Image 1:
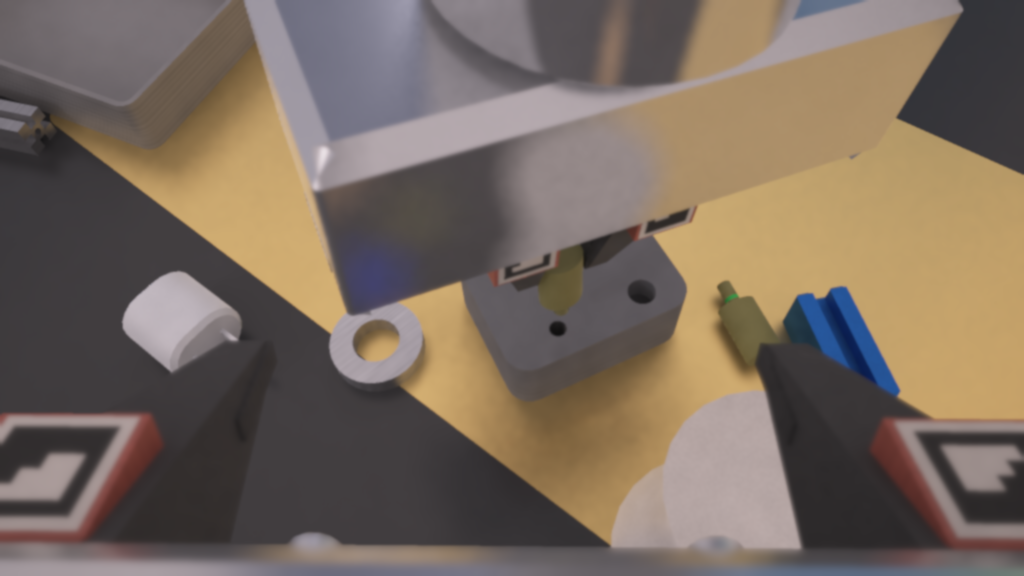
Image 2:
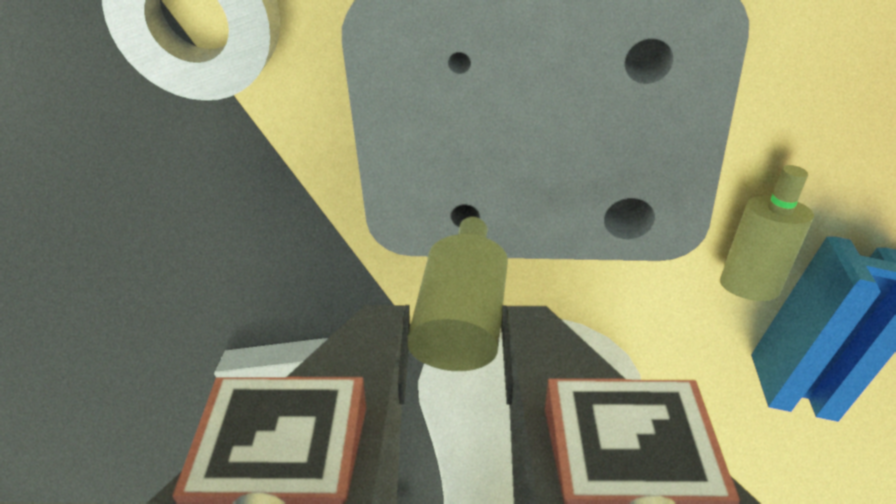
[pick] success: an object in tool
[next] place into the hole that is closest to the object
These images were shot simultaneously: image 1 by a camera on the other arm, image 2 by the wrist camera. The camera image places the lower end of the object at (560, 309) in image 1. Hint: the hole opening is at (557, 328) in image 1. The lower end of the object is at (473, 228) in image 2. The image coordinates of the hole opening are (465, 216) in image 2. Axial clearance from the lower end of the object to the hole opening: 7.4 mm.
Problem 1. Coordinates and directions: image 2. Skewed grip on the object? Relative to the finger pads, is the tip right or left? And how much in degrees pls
7° right

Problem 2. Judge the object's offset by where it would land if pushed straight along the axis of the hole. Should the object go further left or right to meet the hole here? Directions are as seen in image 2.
left

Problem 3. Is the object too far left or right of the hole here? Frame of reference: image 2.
right

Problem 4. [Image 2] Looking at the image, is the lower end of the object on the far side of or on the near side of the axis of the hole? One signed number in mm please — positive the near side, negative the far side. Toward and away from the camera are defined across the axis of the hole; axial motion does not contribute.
2.7

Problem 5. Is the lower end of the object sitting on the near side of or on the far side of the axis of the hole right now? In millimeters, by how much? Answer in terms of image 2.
2.7 mm to the near side

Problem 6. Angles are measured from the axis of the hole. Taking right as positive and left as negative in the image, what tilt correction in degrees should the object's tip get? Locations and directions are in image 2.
-2°

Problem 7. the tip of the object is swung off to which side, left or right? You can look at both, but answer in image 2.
right
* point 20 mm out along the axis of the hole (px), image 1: (559, 297)
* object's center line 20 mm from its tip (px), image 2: (461, 297)
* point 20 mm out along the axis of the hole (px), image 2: (456, 280)
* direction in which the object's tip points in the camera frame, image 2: [0.13, -0.60, 0.79]
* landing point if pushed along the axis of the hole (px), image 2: (476, 206)
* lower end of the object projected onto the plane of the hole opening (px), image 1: (560, 320)

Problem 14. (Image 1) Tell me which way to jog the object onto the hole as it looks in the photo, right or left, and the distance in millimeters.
Left, 0.7 millimeters
